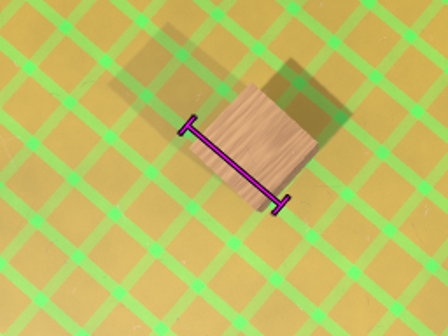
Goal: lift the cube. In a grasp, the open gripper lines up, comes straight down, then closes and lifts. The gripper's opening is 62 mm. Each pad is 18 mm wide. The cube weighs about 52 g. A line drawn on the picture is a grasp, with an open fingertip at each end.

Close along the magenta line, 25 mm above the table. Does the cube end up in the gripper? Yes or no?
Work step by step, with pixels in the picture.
Open fingertips: (187, 125) and (281, 205)
Way in: clear.
The fingers overlap it by 19 mm from their tips.
Width at the pads: 44 mm
Once gripped, the pads press on it head-on.
Weight: about 52 g
Center of mass: (256, 149), 15 mm horizontally from the middle of where it's gripped
The pads can hold that.
Answer: Yes
